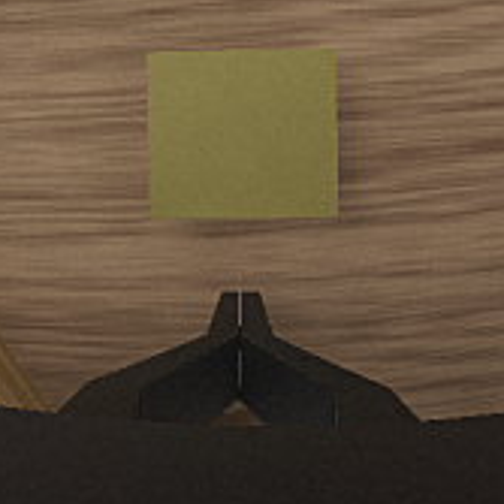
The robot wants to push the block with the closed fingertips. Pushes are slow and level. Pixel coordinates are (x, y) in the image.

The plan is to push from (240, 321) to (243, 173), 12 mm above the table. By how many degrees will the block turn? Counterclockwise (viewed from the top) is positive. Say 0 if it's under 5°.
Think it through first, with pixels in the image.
In the image, it goes mostly up.
The center of mass is at (242, 130).
The push's line passes through the center of mass.
Pushing up, through the center of mass, slides it with almost no turn.
Answer: 0
